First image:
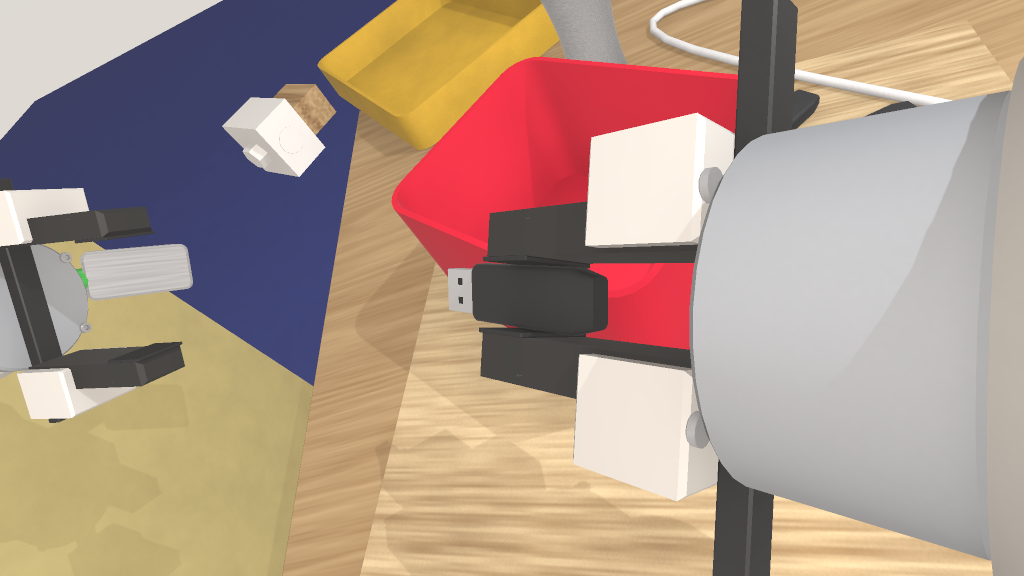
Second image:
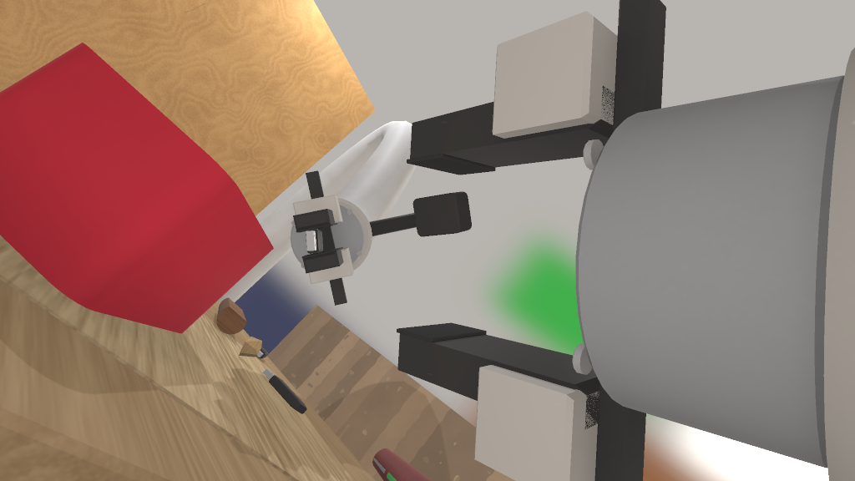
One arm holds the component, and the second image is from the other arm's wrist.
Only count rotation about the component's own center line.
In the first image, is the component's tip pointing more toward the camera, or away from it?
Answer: away
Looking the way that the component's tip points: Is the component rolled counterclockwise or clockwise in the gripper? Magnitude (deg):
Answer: counterclockwise, 8.2°
